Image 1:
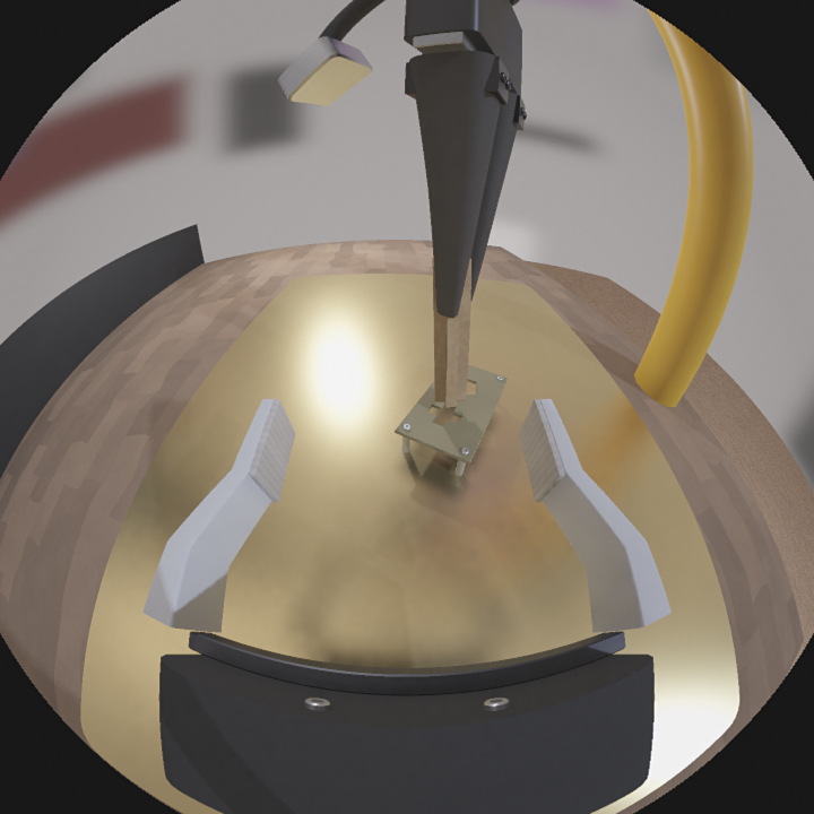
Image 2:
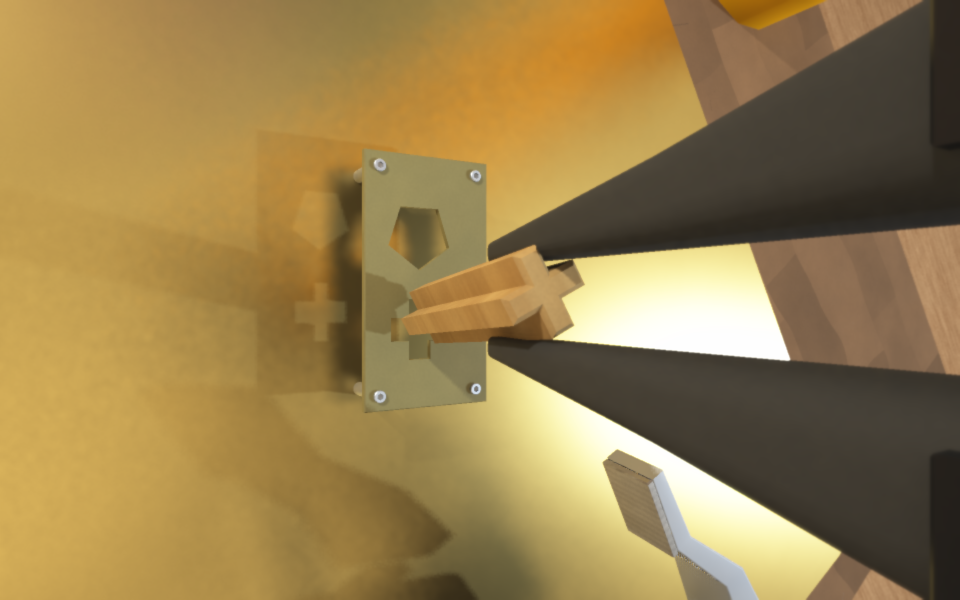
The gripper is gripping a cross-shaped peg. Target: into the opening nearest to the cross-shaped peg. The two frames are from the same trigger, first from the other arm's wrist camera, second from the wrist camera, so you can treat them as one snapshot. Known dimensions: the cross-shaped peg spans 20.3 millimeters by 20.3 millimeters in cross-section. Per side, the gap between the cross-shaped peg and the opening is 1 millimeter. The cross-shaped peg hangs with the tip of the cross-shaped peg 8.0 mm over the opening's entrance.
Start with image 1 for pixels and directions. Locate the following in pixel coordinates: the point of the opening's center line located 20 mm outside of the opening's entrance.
(448, 390)
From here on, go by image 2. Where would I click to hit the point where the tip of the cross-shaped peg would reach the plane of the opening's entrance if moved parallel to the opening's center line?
(419, 313)
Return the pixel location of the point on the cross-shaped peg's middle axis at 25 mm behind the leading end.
(451, 309)
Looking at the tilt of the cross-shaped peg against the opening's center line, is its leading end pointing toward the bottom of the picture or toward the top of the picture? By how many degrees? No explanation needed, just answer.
4 deg down
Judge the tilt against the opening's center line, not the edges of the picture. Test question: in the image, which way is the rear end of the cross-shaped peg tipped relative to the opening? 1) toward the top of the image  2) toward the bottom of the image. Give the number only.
1
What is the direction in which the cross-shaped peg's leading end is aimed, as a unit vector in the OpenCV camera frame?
[-0.36, 0.08, 0.93]
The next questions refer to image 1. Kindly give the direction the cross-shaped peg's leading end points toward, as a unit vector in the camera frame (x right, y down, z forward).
[0.05, 0.82, 0.57]
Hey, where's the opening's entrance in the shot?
(444, 413)
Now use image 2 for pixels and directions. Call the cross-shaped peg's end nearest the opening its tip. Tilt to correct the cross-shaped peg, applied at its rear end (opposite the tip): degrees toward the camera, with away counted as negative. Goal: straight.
-8°
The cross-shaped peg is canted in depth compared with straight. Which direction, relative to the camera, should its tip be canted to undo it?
Toward the camera
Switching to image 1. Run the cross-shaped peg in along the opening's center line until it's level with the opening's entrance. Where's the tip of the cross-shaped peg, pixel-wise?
(448, 408)
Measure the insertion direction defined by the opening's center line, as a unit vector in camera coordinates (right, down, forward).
[-0.03, 0.73, 0.68]
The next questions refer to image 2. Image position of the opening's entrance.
(419, 329)
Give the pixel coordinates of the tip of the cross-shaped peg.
(428, 314)
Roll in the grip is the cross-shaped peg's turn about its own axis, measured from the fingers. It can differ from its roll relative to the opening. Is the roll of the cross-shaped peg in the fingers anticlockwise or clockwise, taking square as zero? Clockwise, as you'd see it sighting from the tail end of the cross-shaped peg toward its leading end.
Anticlockwise
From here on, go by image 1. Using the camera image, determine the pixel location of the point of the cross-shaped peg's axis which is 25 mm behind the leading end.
(450, 365)
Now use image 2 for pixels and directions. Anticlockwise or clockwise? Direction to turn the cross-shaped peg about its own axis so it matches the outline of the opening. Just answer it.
Clockwise
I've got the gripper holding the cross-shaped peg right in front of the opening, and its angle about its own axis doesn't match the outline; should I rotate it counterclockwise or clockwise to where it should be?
Rotate it 26° clockwise.
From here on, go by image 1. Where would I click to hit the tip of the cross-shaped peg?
(449, 399)
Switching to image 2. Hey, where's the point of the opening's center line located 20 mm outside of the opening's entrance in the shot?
(443, 331)
